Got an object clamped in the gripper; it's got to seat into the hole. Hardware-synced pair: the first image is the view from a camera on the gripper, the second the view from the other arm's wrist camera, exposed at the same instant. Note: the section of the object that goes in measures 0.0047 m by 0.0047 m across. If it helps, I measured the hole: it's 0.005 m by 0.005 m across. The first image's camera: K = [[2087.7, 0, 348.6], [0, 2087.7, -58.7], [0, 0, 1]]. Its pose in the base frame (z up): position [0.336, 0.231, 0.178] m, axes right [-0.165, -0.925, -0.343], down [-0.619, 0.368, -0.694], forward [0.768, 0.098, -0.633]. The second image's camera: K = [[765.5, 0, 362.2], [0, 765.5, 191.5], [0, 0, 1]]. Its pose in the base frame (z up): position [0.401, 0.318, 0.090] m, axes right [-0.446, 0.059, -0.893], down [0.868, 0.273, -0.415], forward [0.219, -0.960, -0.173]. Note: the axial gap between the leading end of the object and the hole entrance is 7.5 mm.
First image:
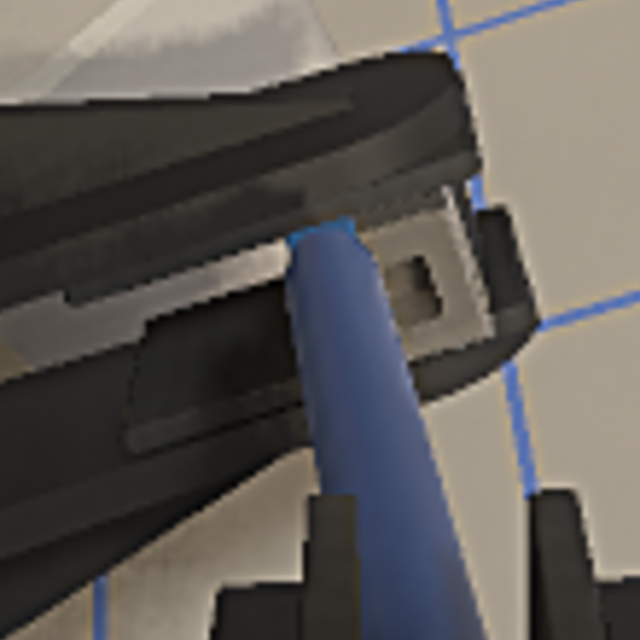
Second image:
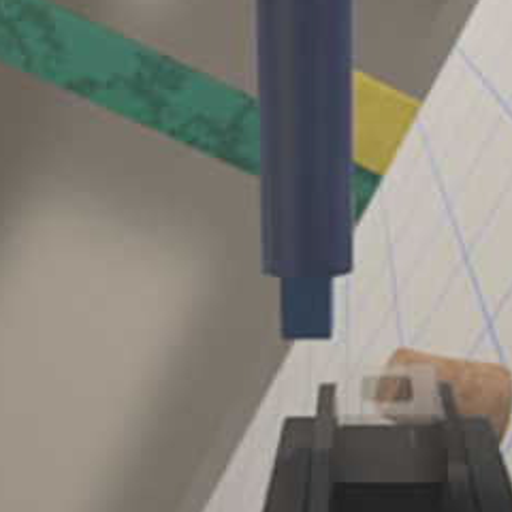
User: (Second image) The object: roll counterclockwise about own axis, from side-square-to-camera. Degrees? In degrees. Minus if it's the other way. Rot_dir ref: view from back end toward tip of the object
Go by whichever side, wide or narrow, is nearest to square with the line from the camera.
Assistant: -6.2
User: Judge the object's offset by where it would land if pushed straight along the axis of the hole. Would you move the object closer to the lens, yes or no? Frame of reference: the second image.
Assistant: No
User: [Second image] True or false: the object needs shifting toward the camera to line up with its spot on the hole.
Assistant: False
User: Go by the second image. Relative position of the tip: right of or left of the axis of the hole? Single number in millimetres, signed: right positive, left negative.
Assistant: -7.4
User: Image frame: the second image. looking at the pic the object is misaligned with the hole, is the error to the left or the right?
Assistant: to the left
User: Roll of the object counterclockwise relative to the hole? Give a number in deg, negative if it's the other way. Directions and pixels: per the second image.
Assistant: -1.9
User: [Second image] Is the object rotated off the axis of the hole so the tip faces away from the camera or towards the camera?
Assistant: Towards
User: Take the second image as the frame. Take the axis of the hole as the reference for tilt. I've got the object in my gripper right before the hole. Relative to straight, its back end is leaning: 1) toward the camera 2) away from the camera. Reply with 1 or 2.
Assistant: 2
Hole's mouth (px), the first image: (401, 295)
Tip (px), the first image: (327, 256)
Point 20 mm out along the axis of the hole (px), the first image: (407, 428)
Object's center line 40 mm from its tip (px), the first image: (396, 555)
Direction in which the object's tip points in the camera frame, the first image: [-0.09, -0.21, 0.97]
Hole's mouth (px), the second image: (387, 388)
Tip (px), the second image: (308, 331)
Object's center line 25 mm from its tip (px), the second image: (304, 54)
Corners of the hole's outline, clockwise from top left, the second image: (361, 375), (411, 375), (414, 402), (361, 402)
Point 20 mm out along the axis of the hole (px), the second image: (389, 192)
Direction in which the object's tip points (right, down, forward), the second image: [0.00, 0.98, 0.17]
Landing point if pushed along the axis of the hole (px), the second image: (309, 404)
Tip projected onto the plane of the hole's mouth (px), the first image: (329, 214)
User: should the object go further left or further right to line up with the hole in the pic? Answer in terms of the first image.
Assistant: further right
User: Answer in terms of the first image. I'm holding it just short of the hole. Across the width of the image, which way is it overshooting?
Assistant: To the left.
